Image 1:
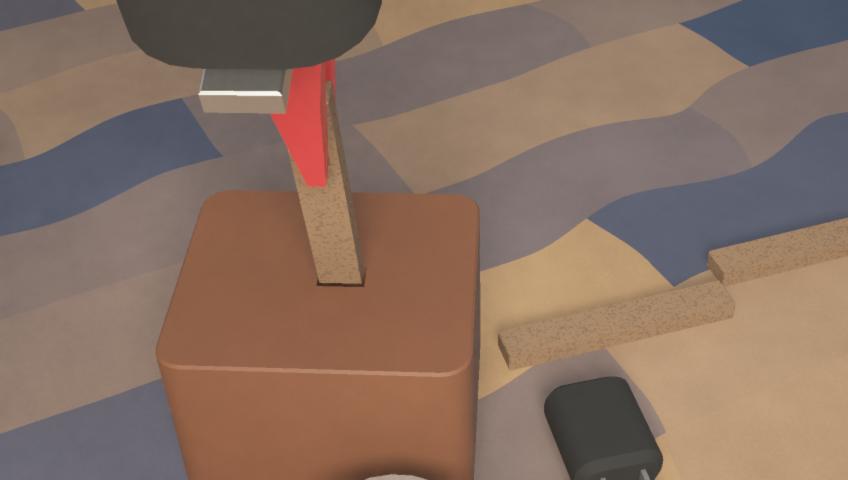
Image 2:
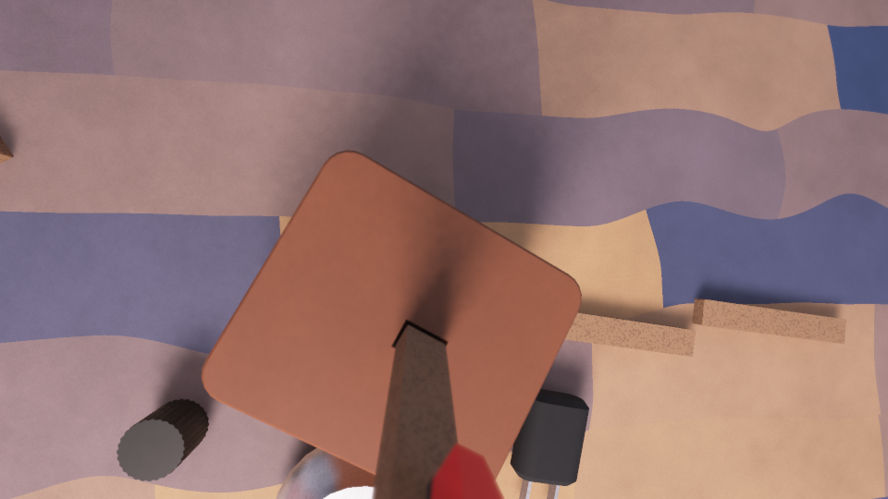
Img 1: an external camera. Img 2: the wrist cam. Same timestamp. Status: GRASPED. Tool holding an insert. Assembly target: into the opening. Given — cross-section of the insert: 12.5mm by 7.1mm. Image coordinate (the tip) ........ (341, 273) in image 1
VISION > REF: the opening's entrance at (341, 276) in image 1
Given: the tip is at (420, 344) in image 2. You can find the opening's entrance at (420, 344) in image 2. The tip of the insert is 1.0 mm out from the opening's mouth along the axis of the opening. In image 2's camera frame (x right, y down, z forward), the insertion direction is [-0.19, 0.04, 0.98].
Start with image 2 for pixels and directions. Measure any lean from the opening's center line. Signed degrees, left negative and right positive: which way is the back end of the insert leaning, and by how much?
-8°
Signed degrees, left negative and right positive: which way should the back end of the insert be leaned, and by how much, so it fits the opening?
+8°
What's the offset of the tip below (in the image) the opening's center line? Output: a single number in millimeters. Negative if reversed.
-0.1
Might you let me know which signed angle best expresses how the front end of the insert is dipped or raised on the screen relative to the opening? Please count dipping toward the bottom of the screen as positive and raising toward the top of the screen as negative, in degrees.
-14°
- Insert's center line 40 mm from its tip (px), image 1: (325, 195)
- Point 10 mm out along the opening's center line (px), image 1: (339, 251)
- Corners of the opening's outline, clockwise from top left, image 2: (406, 319), (448, 341), (434, 368), (391, 346)
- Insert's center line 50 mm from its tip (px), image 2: (418, 458)
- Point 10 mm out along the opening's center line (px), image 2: (424, 350)
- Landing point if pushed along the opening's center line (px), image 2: (420, 343)
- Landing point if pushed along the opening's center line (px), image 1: (342, 276)
